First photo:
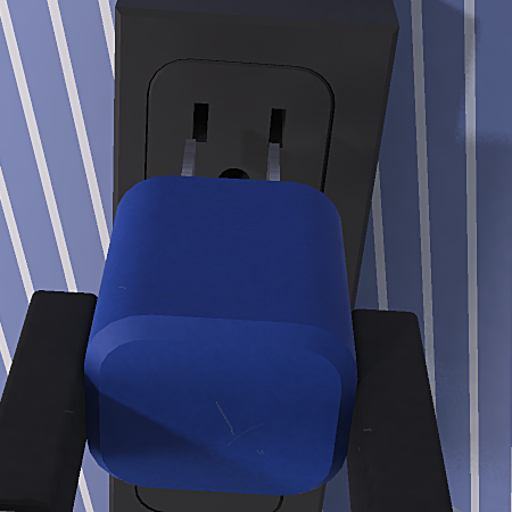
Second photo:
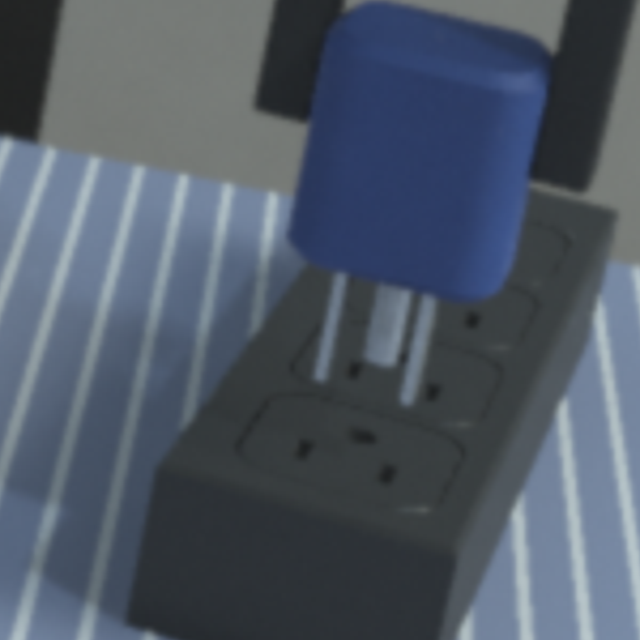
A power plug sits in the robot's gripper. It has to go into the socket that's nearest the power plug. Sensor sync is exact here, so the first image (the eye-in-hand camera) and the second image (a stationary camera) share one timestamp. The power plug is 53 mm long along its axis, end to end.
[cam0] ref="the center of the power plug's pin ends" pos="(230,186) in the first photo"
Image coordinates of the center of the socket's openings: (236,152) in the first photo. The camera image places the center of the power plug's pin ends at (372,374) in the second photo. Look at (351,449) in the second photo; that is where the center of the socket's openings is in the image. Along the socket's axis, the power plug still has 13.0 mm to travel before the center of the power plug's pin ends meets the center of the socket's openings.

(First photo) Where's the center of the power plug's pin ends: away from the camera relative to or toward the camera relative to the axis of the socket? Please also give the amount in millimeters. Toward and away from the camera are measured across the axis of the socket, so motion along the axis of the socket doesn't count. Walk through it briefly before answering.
The first photo: tip at (230,186), socket at (236,152)
The second photo: tip at (372,374), socket at (351,449)
Let g be the gap along the axis, d the offset away from the first photo's camera, and s the offset to the right in the first photo
s ≈ -0.8 mm
In the first photo it looks 5.3 mm out along the axis: 0.49 g + 0.87 d = 5.3
In the second photo it looks 11.4 mm out along the axis: 0.92 g + 0.39 d + 0.04 s = 11.4
Solving: g = 12.9 mm, d = -1.2 mm
=> Toward, 1.2 mm

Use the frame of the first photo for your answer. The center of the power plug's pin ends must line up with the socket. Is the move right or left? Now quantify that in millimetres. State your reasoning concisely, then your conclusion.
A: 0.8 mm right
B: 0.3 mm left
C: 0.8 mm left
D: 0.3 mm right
Tip at (230,186), socket at (236,152)
Gap along the axis ≈ 13.0 mm
Pushed straight in, it lands at (232,146)
Its miss has a component of 4.7 px left
Scale that way ≈ 5.99 px/mm
Offset = 4.7 / 5.99 = 0.8 mm
=> A
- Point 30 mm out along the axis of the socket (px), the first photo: (231,254)
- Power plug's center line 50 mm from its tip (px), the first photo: (218,401)
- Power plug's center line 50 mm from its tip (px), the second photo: (440,57)
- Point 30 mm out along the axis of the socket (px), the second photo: (391,265)
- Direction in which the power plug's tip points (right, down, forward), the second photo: [-0.14, 0.94, 0.30]
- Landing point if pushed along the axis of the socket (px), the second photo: (354,453)
